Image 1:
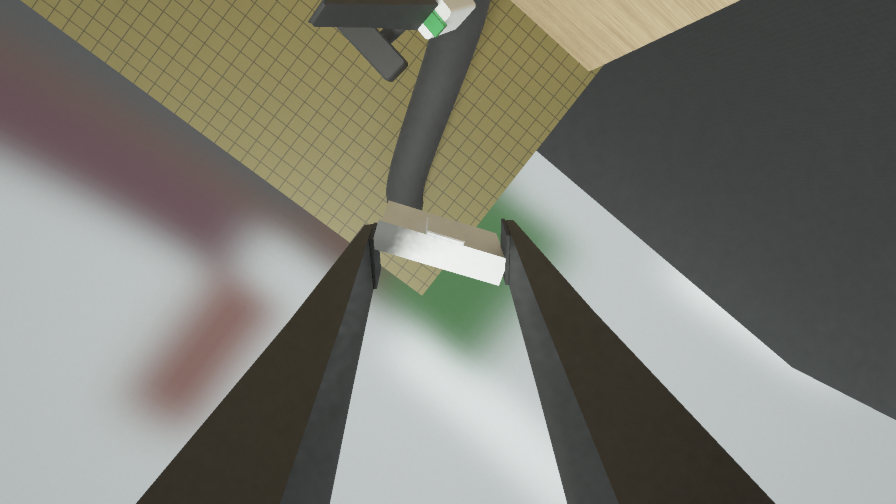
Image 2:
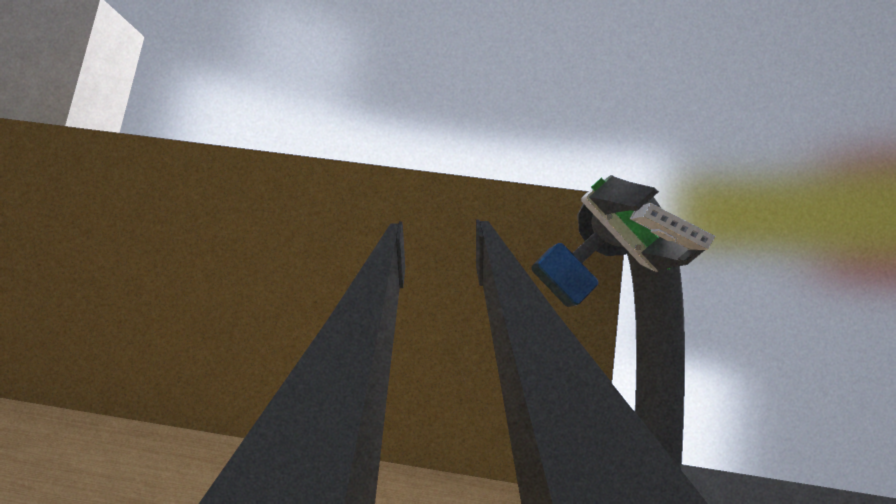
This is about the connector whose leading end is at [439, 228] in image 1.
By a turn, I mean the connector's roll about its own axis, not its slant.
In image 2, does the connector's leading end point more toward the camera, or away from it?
toward
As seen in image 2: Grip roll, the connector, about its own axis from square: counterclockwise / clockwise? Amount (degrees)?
counterclockwise, 19.3 deg
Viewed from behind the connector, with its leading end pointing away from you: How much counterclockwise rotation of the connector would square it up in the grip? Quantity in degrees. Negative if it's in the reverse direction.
+19.3
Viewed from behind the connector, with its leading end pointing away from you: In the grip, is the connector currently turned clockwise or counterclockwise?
clockwise
